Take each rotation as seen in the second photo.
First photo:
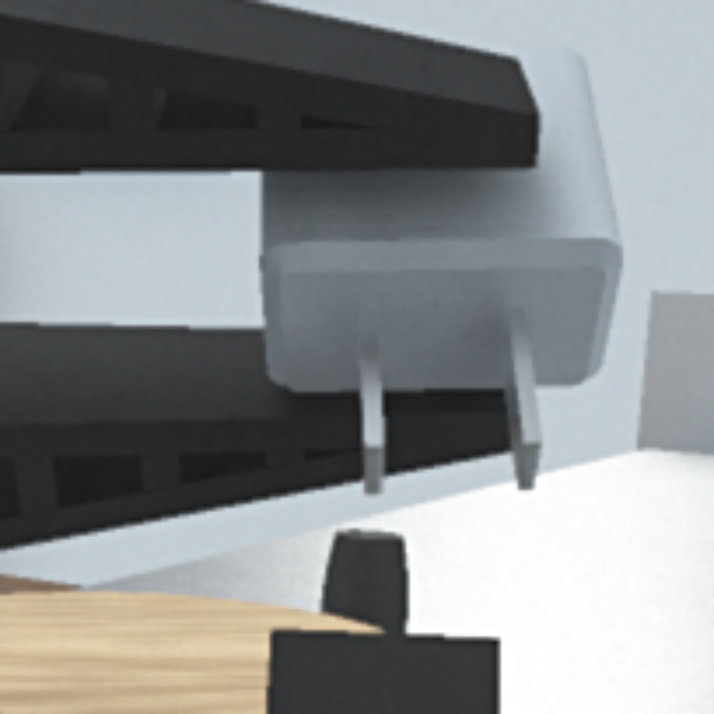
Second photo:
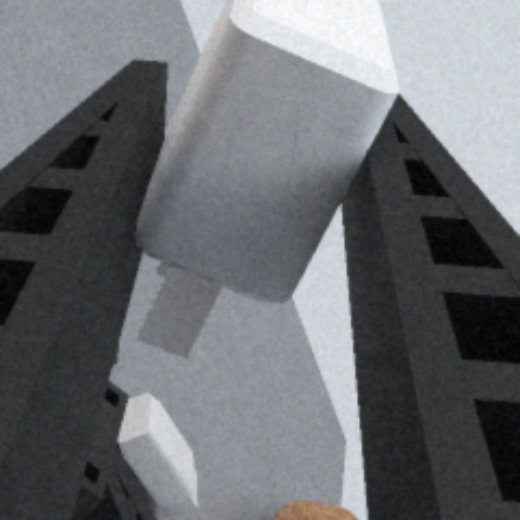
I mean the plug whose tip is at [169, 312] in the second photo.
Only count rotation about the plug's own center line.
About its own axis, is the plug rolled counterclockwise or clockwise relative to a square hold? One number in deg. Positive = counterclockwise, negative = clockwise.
-1

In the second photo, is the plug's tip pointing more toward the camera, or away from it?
Away
